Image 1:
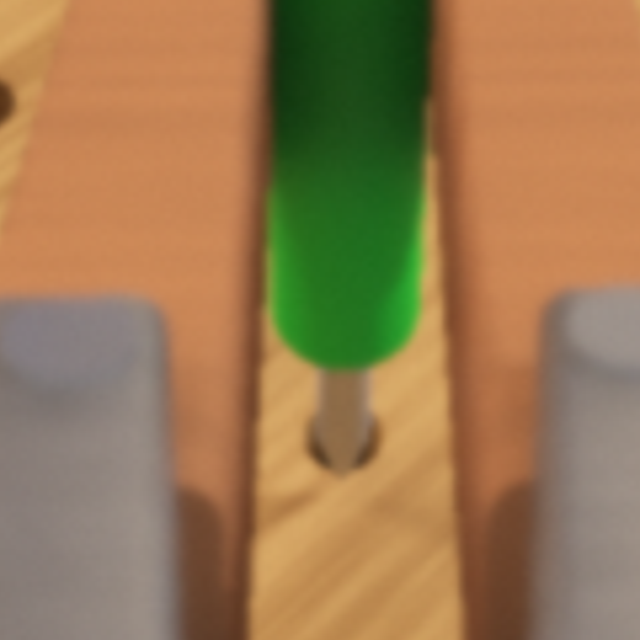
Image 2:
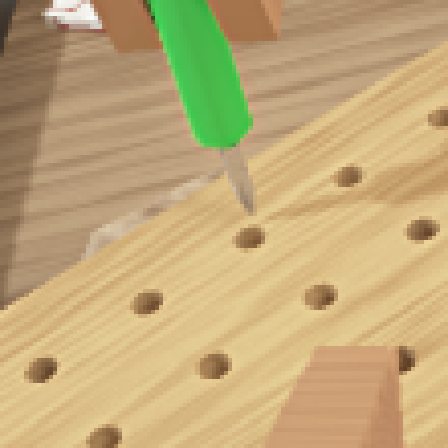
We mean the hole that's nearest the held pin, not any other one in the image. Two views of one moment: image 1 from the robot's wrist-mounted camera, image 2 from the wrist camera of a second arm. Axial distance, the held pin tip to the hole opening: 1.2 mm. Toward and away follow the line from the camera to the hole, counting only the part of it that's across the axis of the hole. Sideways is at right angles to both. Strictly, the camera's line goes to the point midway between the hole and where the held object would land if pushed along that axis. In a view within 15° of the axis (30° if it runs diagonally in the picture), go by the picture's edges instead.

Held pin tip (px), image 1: x=342, y=477
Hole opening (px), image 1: x=343, y=436
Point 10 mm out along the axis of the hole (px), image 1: x=342, y=335
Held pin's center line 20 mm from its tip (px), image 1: x=346, y=261
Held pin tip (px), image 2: x=252, y=215
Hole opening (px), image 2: x=250, y=238
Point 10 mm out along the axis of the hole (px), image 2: x=233, y=183
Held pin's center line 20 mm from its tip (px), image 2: x=215, y=104
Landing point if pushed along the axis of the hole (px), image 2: x=254, y=221
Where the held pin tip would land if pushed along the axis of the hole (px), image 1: x=342, y=488

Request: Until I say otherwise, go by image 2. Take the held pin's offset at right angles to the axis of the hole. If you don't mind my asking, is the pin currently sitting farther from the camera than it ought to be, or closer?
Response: farther

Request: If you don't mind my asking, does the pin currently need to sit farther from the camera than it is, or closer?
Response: closer

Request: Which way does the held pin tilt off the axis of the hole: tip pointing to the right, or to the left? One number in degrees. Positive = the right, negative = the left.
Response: +1

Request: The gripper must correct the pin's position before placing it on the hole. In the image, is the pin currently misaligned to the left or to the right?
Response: To the right
